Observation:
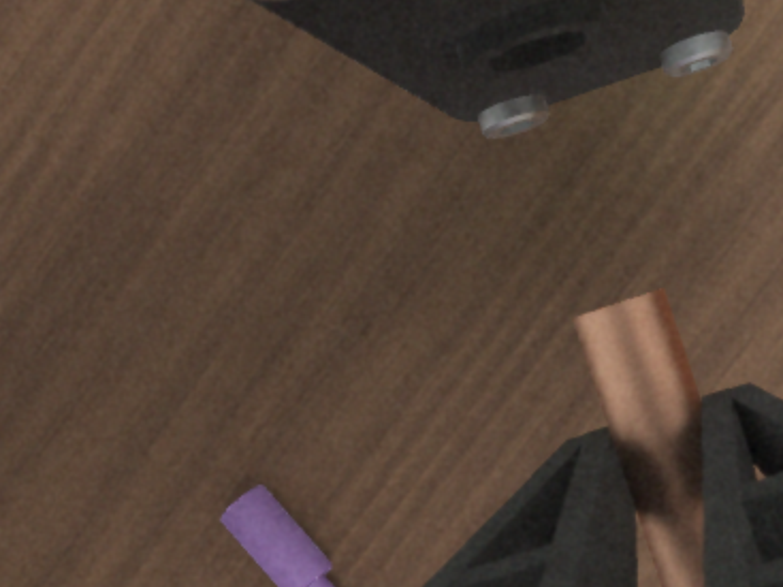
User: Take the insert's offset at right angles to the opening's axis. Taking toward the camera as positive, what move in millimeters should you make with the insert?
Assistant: 2 mm
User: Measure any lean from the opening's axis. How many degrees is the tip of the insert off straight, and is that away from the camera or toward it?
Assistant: 3°, toward the camera
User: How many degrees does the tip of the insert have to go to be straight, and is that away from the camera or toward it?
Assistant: 3°, away from the camera
